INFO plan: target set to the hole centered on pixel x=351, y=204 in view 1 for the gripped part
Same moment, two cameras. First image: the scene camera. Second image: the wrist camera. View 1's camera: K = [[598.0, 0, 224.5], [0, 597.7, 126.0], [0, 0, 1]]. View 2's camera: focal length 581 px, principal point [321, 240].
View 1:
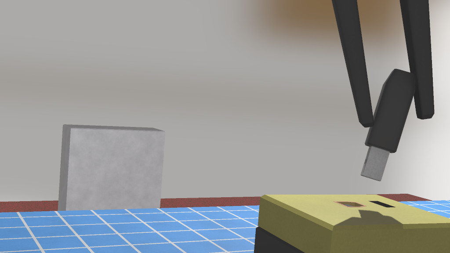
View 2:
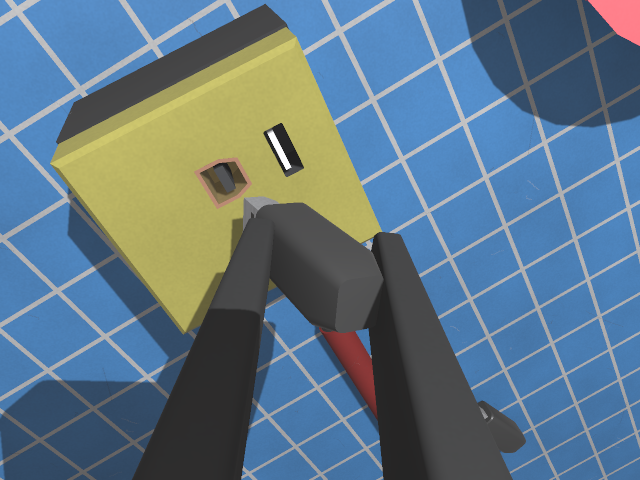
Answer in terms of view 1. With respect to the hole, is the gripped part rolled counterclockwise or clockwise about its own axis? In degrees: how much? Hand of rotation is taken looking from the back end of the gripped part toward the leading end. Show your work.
Across its leading end, its midline runs from [361, 175] to [379, 181]
Matched to the hole, that would run from [363, 176] to [377, 180]
So it's rolled about 31° clockwise
Answer: Clockwise, 31°
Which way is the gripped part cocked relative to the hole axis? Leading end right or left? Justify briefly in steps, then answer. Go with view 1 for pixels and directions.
Leading end at [370, 178]
30 mm back along its center line: [393, 104]
If it were straight, that would be at [378, 101]
The difference has a component of 16.0 px right
At about 2.68 px/mm, that's 16.0 / 2.68 = 6.0 mm
Its back end leans asin(6.0 / 30) = 12° that way, so its leading end points left
Answer: Left
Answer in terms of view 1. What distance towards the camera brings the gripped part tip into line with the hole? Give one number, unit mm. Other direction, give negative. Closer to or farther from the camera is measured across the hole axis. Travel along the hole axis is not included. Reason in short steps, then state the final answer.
View 1: leading end at [370, 178], hole at [351, 204]
View 2: leading end at [259, 214], hole at [225, 180]
Let g be the gap along the axis, d the offset away from view 1's camera, and s the offset to the right in view 1
s ≈ 6.5 mm
In view 1 it looks 10.8 mm out along the axis: 0.98 g + 0.18 d = 10.8
In view 2 it looks 8.4 mm out along the axis: 0.4 g - 0.86 d + 0.31 s = 8.4
Solving: g = 11.4 mm, d = -2.1 mm
Answer: -2.1
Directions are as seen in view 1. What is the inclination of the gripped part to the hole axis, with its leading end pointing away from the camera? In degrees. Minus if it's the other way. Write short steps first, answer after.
If it were straight, the gripped part would be seen about 82° from end-on
It's seen about 91° from end-on
Its back end leans 91 - 82 = 9° away from the camera, so its leading end points towards the camera
Answer: -9
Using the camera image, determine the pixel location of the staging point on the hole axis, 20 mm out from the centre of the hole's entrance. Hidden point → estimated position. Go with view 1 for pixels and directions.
[355, 154]
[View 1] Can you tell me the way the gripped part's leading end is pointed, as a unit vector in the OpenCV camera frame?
[-0.30, 0.95, -0.03]
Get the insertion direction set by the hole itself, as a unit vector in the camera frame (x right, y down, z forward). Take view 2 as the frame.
[-0.23, -0.48, 0.85]
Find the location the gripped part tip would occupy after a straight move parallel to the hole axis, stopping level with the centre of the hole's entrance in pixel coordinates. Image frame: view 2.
[252, 192]
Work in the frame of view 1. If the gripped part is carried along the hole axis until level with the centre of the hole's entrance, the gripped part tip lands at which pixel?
[367, 207]
